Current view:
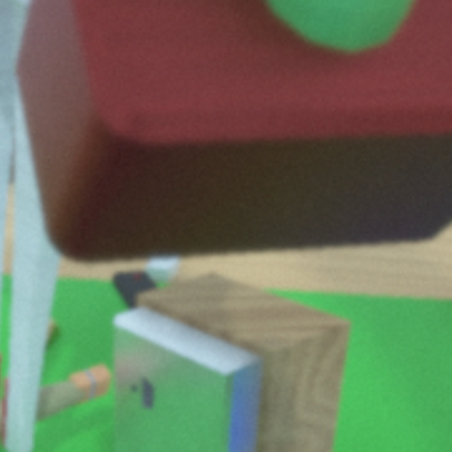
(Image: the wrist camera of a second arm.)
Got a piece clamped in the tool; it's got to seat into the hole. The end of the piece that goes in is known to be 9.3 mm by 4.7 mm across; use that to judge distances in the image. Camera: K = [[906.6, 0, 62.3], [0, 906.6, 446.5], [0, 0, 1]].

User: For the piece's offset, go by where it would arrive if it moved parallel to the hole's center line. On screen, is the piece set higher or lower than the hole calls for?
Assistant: higher
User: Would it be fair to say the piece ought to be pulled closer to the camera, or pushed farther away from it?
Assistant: pulled
